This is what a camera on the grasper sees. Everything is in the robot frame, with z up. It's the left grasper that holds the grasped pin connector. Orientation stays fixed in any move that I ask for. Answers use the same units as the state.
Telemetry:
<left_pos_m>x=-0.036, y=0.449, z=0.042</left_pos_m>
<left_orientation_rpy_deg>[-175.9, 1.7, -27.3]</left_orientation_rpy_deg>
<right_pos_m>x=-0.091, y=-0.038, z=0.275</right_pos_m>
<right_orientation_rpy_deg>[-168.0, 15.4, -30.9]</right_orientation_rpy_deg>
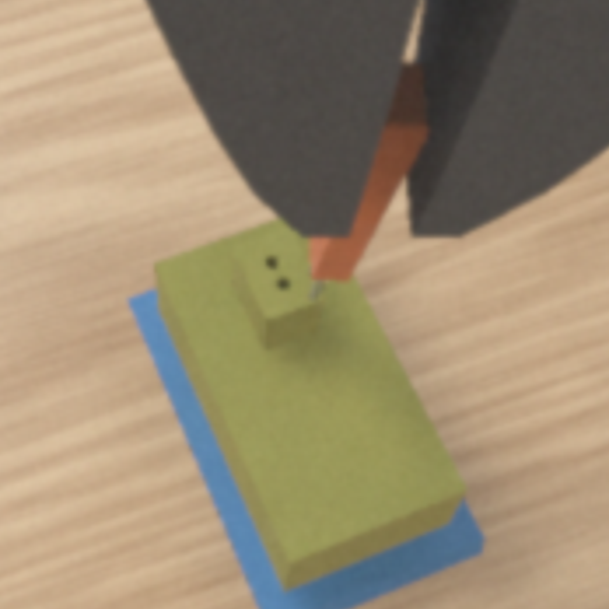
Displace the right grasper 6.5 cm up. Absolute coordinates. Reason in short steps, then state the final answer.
Now at x=-0.091, y=-0.038, z=0.275
Move by x=0.000, y=0.000, z=0.065
x: -0.091 + 0.000 = -0.091
y: -0.038 + 0.000 = -0.038
z: 0.275 + 0.065 = 0.340
Final answer: x=-0.091, y=-0.038, z=0.340
